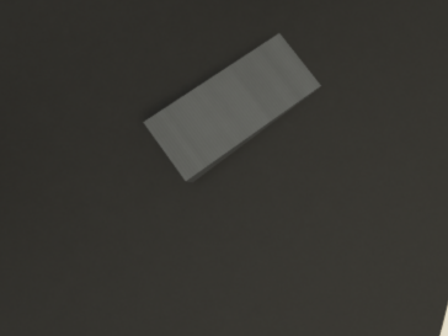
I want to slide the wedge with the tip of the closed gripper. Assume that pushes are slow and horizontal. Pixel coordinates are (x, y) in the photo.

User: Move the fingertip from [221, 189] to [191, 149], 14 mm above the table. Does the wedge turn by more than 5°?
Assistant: Yes.
